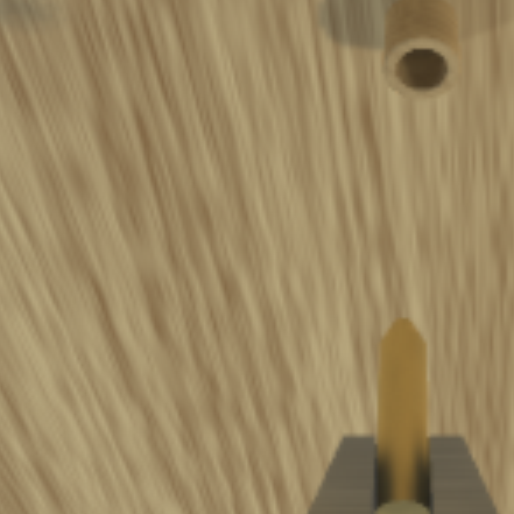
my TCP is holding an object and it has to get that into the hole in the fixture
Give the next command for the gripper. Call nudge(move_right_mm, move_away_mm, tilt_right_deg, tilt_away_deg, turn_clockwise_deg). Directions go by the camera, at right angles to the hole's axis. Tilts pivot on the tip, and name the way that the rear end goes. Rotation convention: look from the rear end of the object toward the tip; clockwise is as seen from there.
nudge(3.4, -5.2, 0, 0, 0)
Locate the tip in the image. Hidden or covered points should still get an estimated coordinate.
(402, 324)
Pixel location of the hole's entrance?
(421, 70)
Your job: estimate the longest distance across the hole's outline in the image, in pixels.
51
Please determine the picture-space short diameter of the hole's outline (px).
41
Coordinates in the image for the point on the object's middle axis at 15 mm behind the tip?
(402, 410)
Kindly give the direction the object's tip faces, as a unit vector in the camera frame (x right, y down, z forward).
[0.00, -0.70, 0.71]
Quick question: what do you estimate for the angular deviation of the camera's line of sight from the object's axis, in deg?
49.7
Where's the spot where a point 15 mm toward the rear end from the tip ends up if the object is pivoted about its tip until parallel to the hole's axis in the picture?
(402, 410)
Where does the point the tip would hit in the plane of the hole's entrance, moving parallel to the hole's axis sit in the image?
(402, 94)
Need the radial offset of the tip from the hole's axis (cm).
0.62
